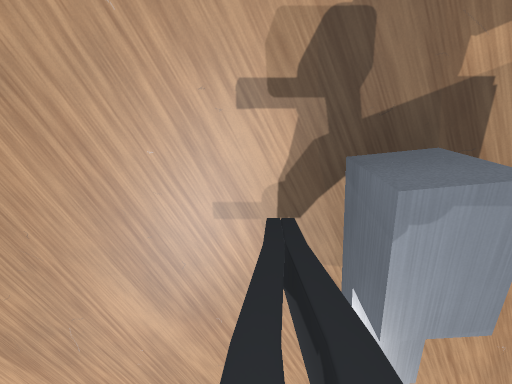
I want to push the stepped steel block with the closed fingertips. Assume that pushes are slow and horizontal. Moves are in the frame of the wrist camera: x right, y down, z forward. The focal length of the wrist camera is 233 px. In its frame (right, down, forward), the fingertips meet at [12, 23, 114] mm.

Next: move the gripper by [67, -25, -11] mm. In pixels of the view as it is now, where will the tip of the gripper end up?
[434, 187]

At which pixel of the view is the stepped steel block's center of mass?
[399, 272]

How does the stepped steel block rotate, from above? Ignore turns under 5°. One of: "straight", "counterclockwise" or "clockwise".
clockwise

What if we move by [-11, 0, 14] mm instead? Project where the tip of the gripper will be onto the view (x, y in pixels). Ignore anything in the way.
[256, 234]

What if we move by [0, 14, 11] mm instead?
[277, 261]

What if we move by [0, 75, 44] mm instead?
[273, 335]

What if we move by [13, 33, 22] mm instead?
[298, 287]
